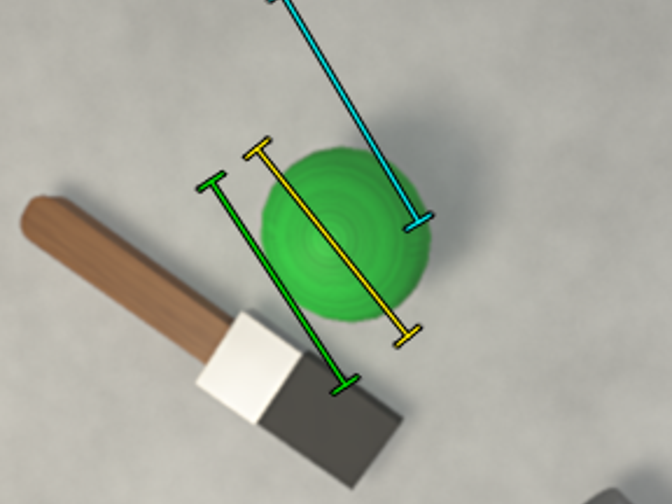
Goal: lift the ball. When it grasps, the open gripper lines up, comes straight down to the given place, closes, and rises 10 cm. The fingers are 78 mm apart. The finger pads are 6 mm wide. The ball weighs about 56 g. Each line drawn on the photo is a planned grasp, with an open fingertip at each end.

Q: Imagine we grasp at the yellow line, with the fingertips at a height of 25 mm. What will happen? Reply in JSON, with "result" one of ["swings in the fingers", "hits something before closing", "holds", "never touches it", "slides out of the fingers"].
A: {"result": "holds"}
